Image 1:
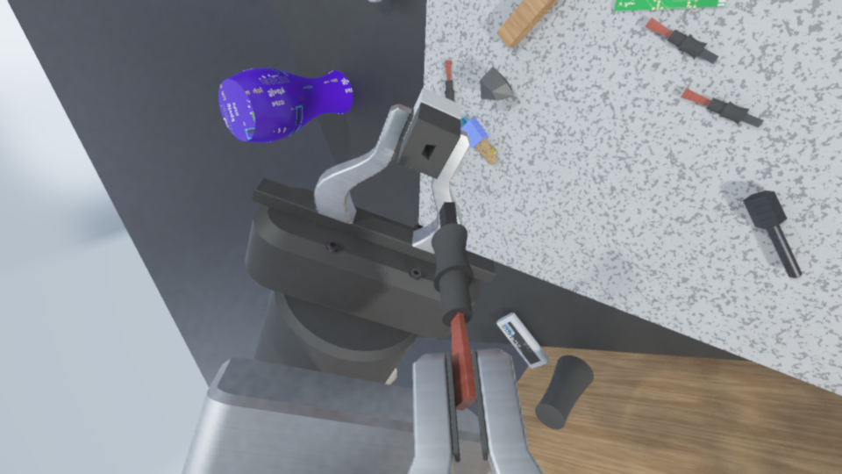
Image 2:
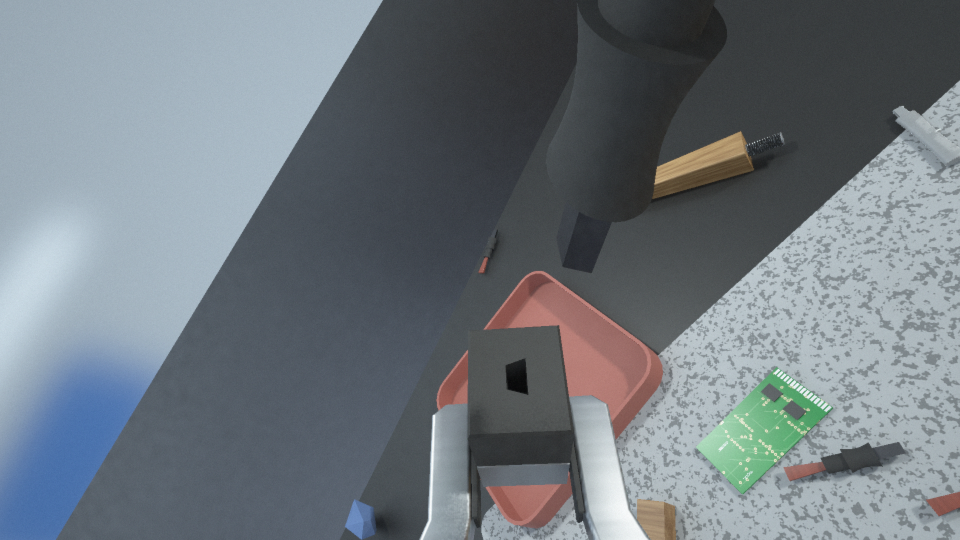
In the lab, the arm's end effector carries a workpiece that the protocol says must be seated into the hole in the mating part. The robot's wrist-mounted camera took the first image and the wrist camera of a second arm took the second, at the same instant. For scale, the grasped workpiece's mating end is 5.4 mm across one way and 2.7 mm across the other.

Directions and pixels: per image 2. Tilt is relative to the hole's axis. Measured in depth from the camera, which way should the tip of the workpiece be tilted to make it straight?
Toward the camera

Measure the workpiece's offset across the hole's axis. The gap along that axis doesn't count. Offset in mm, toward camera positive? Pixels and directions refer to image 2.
-1 mm

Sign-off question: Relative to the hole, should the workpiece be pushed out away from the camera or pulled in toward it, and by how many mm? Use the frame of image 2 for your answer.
In toward the camera, 1 mm

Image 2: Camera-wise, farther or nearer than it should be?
Farther

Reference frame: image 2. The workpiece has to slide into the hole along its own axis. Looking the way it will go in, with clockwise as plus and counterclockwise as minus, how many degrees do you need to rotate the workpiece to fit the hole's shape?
+3°

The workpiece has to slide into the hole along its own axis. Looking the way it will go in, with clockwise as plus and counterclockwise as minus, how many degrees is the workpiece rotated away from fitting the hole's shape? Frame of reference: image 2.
-3°

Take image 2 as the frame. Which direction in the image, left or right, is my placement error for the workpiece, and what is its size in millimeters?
Right, 7 mm

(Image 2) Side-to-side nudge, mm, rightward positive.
-7 mm

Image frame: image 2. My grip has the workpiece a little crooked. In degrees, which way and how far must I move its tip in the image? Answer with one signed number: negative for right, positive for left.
-8°
